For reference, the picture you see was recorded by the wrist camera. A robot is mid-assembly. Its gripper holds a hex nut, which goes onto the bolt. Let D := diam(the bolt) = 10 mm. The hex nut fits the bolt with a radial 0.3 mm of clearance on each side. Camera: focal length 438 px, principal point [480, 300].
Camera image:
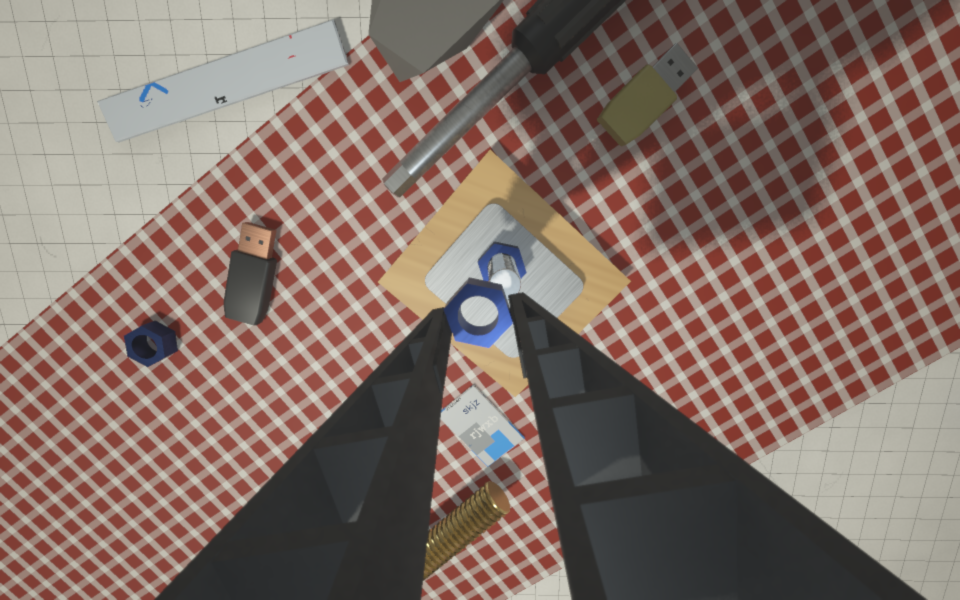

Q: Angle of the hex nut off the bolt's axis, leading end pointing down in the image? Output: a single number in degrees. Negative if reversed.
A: 0
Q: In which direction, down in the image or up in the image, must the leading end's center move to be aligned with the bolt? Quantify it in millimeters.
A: up, 4.7 mm
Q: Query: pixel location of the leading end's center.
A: [479, 307]
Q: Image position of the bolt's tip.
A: [505, 284]
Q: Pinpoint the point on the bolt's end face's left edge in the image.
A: [488, 284]
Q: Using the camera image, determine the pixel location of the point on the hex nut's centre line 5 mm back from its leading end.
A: [478, 312]
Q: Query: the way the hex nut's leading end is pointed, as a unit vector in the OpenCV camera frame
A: [0.05, -0.24, 0.97]
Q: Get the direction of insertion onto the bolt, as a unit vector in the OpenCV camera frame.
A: [0.02, -0.24, 0.97]
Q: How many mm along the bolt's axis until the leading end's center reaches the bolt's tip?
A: Can't tell exactly from nearly end-on: probably 0 to 12 mm. A side view would help.
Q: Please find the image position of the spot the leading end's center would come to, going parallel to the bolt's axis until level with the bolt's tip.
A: [480, 300]
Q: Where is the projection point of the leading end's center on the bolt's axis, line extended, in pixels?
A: [506, 291]
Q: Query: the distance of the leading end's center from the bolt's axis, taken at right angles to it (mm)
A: 8.7 mm
